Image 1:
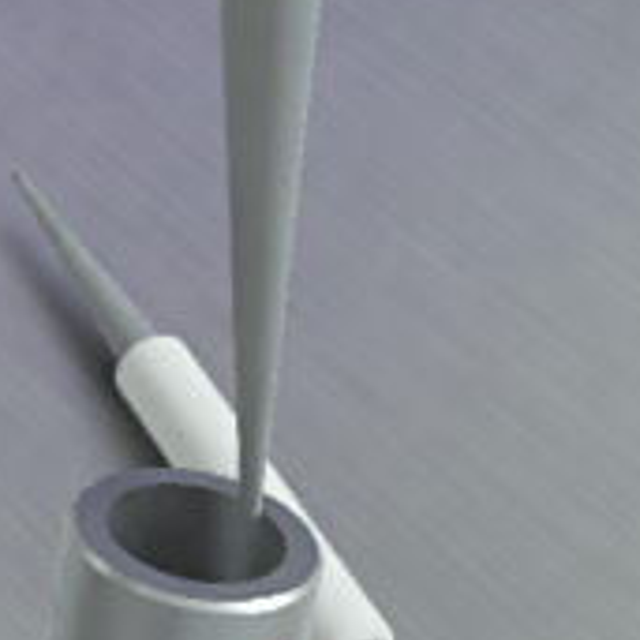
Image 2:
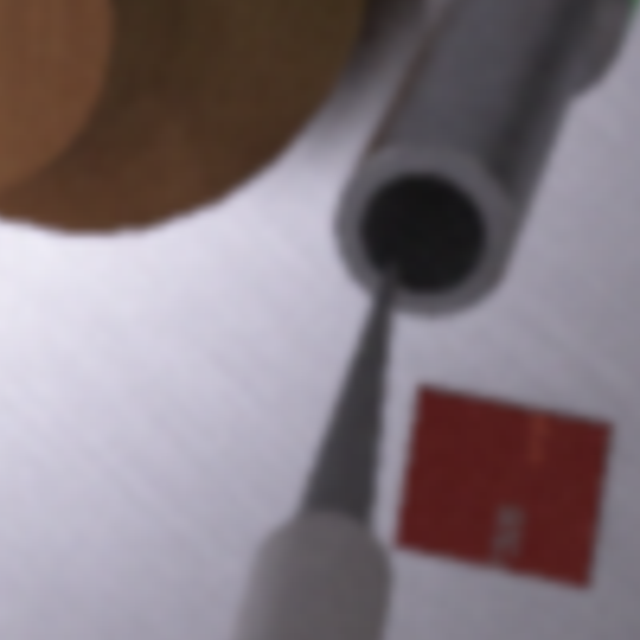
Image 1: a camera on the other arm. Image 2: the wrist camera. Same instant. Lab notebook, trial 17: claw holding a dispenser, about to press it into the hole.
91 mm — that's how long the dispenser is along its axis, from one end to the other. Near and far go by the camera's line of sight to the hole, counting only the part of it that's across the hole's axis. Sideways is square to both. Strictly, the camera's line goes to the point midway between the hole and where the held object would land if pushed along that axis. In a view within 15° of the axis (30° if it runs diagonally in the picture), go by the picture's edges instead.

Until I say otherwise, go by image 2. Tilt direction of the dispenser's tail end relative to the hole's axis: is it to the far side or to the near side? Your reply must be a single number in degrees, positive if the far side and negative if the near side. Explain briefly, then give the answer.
Tip at (390, 270)
30 mm back along its center line: (341, 488)
If it were straight, that would be at (284, 493)
The difference has a component of 26.5 px to the near side
At about 12.9 px/mm, that's 26.5 / 12.9 = 2.1 mm
Its tail end leans asin(2.1 / 30) = 4° that way, so its tip points to the far side
Answer: -4
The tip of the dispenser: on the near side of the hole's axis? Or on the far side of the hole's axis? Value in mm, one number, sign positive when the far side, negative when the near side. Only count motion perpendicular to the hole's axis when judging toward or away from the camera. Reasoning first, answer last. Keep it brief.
Image 2: tip at (390, 270), hole at (423, 233)
Image 1: tip at (250, 513), hole at (196, 532)
Let g be the gap along the axis, d the offset away from image 2's camera, and s the offset to the right in image 2
s ≈ -1.2 mm
In image 2 it looks 3.6 mm out along the axis: 0.52 g + 0.85 d = 3.6
In image 1 it looks 1.8 mm out along the axis: 0.86 g + 0.46 d + 0.25 s = 1.8
Solving: g = 0.3 mm, d = 4.1 mm
Answer: 4.1
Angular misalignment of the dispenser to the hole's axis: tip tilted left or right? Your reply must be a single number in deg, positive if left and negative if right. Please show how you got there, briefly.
Tip at (390, 270)
30 mm back along its center line: (341, 488)
If it were straight, that would be at (284, 493)
The difference has a component of 49.5 px right
At about 14.06 px/mm, that's 49.5 / 14.06 = 3.5 mm
Its tail end leans asin(3.5 / 30) = 7° that way, so its tip points left
Answer: 7
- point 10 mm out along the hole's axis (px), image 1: (223, 387)
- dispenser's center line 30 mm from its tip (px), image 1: (267, 51)
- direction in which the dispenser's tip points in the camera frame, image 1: [0.05, 0.92, 0.39]
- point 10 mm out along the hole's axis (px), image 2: (393, 298)
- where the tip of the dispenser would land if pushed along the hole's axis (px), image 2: (391, 268)
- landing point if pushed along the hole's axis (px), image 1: (249, 517)
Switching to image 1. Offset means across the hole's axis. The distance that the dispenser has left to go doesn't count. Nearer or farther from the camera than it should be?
farther
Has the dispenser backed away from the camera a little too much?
Yes
